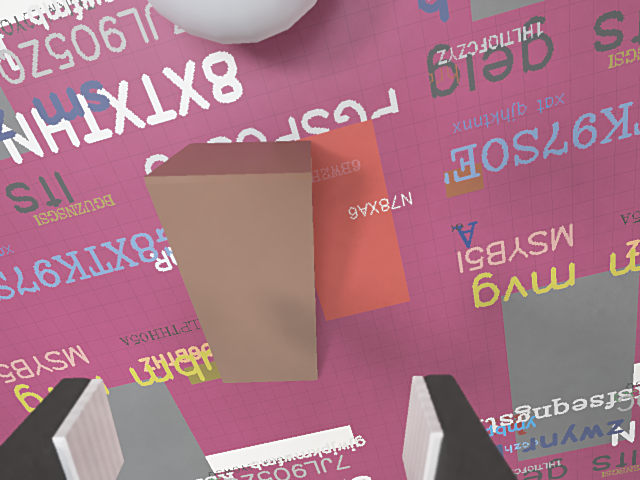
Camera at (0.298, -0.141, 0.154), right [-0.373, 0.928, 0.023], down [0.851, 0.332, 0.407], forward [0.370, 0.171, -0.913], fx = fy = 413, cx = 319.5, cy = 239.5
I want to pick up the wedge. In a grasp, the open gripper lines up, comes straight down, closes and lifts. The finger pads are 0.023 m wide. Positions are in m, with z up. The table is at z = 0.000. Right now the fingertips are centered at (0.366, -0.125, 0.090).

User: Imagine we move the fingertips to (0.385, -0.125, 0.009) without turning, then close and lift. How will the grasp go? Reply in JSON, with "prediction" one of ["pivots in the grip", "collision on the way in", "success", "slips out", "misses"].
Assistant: {"prediction": "success"}

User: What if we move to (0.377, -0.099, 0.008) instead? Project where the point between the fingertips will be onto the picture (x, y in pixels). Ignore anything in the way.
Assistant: (332, 293)

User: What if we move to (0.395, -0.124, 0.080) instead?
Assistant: (231, 464)

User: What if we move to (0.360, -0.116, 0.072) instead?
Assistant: (310, 349)

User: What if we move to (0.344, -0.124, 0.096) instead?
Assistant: (302, 362)

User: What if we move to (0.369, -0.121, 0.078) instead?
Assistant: (277, 388)

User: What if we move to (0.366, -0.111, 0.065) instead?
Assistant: (320, 356)
